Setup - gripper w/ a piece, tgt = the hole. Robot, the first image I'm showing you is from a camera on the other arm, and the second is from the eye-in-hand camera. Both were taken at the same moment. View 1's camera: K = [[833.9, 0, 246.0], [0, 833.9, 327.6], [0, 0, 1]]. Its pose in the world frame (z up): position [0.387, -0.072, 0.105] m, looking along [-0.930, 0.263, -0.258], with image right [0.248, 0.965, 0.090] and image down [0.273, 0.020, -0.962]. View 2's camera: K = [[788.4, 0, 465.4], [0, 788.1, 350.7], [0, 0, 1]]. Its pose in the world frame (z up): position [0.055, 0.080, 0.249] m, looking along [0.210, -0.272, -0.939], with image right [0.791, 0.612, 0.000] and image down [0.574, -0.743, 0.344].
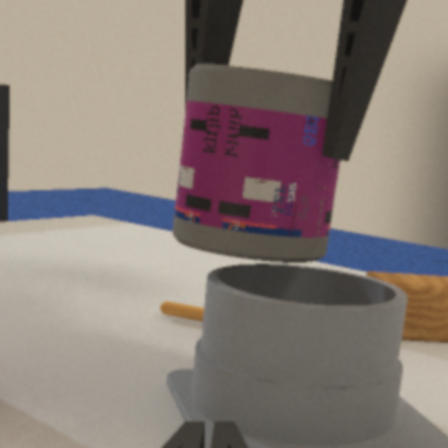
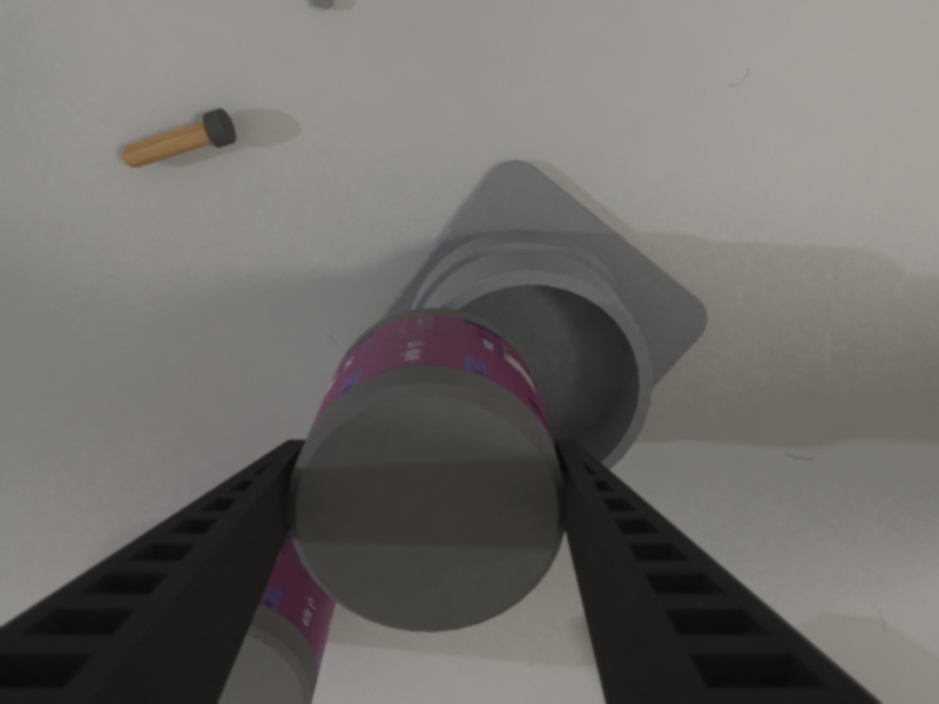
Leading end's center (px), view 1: x=248, y=248
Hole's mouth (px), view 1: x=306, y=283
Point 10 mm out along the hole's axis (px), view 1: x=309, y=255
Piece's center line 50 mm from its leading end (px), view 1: x=267, y=105
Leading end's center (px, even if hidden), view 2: x=434, y=405
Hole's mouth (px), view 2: x=528, y=391
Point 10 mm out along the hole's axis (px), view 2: x=531, y=406
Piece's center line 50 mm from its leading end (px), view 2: x=428, y=495
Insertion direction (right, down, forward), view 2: [0.00, -0.34, 0.94]
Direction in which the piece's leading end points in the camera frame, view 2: [-0.01, -0.30, 0.95]
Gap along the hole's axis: 7.8 mm
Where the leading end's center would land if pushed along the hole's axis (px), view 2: x=435, y=394
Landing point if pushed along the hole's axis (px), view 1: x=246, y=269
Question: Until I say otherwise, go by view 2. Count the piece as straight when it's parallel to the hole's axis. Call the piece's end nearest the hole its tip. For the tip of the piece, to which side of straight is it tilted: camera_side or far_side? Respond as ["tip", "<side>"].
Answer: ["tip", "far_side"]
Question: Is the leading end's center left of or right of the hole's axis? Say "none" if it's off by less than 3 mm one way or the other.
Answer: Left
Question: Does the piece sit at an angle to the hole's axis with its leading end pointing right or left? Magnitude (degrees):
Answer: Left, 1 degree
